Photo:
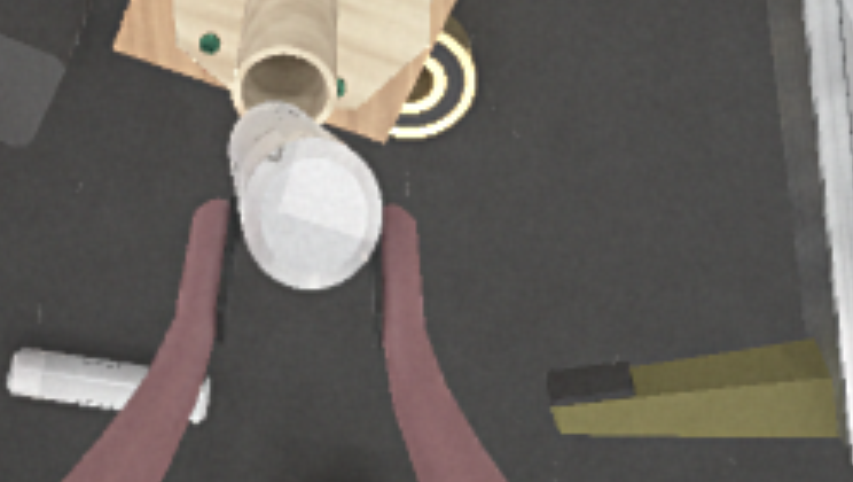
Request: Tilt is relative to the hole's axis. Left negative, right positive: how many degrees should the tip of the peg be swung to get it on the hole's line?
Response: 4°
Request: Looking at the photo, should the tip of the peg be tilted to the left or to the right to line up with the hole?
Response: To the right.
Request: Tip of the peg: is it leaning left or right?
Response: Left.
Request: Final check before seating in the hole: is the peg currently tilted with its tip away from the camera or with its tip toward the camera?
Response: It is tilted with its tip 33° away from the camera.
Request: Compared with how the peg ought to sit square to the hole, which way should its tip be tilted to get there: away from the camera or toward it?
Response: Toward it
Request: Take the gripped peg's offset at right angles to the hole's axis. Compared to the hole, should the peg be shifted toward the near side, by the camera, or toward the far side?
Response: Toward the near side, 2 mm.
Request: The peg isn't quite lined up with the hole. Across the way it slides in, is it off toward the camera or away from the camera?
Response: away
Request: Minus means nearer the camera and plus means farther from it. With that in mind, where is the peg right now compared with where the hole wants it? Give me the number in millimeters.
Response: +2 mm
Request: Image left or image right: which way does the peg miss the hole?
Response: Image left
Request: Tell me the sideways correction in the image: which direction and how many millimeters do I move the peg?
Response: Right, 1 mm
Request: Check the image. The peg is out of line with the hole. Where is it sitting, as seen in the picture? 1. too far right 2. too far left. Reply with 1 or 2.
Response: 2
